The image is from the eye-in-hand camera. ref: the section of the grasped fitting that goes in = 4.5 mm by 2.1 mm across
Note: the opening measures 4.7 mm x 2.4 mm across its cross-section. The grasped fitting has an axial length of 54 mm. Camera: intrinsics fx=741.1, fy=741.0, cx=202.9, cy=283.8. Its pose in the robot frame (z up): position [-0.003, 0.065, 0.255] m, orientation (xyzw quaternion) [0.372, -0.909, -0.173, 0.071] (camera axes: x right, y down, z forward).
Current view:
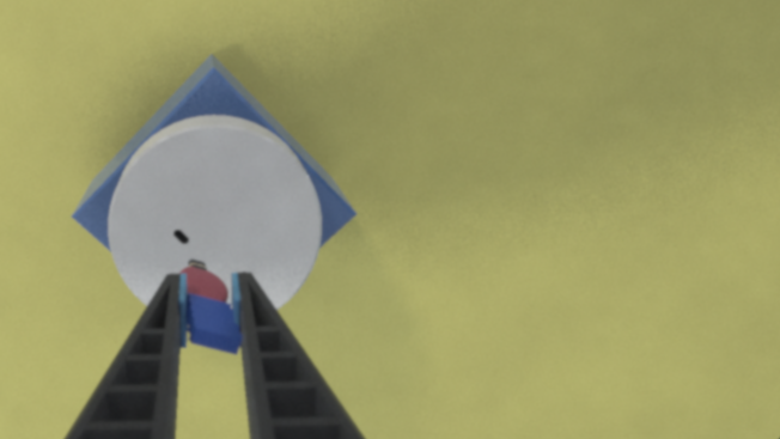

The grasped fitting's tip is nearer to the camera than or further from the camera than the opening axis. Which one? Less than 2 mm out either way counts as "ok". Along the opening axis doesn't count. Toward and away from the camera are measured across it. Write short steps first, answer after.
Tip at (196, 264), opening at (181, 236)
Gap along the axis ≈ 8.2 mm
Pushed straight in, it lands at (196, 253)
Its miss has a component of 15.6 px further from the camera
Scale that way ≈ 3.66 px/mm
Offset = 15.6 / 3.66 = 4.3 mm
=> Further

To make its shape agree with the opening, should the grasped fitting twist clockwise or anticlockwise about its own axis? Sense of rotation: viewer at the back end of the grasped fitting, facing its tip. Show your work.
Across its tip, its midline runs from (188, 261) to (205, 266)
Matched to the opening, that would run from (190, 258) to (203, 269)
So it's rolled about 28° anticlockwise
=> Clockwise

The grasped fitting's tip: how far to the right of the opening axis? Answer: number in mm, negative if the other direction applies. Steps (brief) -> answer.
Tip at (196, 264), opening at (181, 236)
Gap along the axis ≈ 8.2 mm
Pushed straight in, it lands at (196, 253)
Its miss has a component of 16.6 px to the right
Scale that way ≈ 3.86 px/mm
Offset = 16.6 / 3.86 = 4.3 mm
=> +4.3

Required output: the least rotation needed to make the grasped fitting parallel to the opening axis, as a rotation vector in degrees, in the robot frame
[-7, 0, 0]

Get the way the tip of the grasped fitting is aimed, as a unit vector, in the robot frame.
[-0.01, 0.11, -0.99]

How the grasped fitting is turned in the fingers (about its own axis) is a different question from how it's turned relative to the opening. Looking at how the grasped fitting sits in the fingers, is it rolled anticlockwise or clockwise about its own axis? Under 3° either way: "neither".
Clockwise

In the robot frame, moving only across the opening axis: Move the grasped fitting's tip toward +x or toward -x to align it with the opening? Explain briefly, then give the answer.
Move to the right ≈ -4.3 mm, along [-0.75, -0.66, 0.00]
Move further from the camera ≈ -4.3 mm, along [-0.66, 0.75, 0.00]
x: -4.3 × -0.75 + -4.3 × -0.66 = 6.1 mm
=> +x

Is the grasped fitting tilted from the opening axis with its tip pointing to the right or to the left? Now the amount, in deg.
4° left

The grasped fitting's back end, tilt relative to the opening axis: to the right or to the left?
Right

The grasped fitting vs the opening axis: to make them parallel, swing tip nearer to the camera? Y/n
Yes

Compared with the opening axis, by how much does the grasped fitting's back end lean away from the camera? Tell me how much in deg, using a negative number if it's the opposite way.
-5

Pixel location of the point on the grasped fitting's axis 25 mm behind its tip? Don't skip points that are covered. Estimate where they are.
(204, 293)

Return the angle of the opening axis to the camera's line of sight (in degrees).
18

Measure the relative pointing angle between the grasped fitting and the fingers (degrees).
7

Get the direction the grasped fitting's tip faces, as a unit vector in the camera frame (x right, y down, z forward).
[-0.08, -0.29, 0.96]

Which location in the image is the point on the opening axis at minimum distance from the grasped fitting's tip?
(180, 246)

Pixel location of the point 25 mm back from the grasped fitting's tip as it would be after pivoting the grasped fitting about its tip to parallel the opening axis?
(195, 303)

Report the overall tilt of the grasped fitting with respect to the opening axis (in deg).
7

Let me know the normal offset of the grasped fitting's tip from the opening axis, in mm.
6.0
